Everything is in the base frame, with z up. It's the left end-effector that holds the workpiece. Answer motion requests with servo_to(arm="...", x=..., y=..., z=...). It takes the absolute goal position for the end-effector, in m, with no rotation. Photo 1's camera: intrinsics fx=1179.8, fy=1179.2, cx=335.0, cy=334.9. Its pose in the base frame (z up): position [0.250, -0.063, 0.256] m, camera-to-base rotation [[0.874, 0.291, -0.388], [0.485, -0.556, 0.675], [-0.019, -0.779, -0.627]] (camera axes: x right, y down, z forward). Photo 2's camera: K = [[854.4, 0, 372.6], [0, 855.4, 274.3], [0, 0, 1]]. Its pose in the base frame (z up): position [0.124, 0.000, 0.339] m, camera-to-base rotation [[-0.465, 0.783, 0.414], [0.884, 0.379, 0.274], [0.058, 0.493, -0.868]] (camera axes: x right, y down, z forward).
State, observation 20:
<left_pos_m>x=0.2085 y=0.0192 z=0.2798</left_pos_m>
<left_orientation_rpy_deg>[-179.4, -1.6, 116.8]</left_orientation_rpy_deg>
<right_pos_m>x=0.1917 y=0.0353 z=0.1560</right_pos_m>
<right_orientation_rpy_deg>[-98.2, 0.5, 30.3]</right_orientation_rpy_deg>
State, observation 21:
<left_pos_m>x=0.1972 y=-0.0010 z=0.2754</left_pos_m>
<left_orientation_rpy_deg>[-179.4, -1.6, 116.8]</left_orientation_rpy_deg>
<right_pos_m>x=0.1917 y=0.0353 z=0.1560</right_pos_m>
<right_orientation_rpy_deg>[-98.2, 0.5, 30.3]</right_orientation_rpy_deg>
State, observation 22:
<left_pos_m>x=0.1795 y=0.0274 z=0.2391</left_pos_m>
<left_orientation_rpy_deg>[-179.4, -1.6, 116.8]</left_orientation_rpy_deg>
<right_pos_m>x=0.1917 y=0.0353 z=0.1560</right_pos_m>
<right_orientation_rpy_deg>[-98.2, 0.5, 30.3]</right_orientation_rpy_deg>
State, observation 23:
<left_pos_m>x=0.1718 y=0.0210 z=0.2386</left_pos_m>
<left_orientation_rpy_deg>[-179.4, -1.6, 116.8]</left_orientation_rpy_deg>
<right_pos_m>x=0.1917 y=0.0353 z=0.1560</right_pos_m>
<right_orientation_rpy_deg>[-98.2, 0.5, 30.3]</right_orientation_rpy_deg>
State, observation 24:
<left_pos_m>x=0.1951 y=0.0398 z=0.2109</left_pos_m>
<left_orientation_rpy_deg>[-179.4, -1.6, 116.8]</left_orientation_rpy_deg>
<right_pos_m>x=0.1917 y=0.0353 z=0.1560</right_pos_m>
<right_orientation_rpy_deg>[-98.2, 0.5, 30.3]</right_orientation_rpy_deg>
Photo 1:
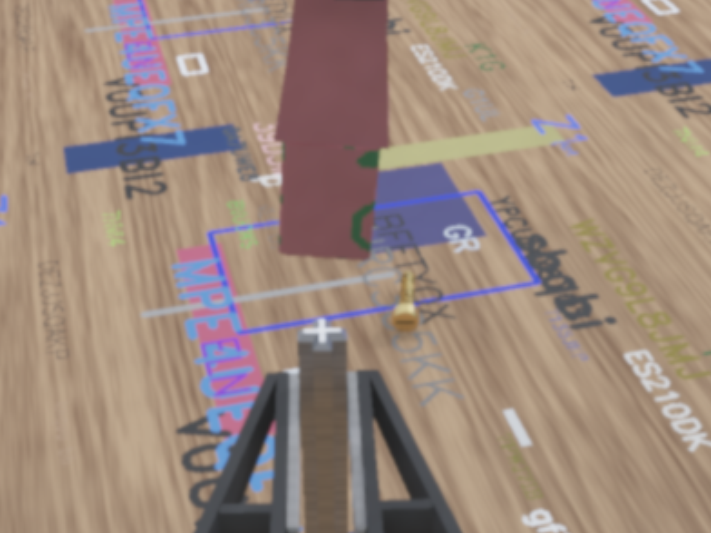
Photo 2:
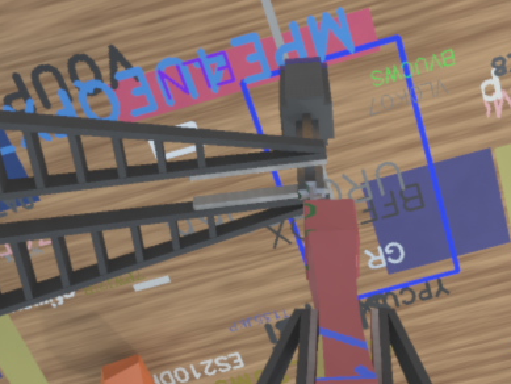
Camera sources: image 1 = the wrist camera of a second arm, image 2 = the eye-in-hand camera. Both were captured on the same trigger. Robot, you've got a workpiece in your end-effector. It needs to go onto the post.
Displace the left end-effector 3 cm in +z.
servo_to(arm="left", x=0.1951, y=0.0398, z=0.2409)

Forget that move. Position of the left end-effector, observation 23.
x=0.1718 y=0.0210 z=0.2386

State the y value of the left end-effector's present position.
0.0398 m

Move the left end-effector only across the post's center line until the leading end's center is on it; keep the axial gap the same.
servo_to(arm="left", x=0.1961, y=0.0366, z=0.2110)

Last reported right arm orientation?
[-98.2, 0.5, 30.3]
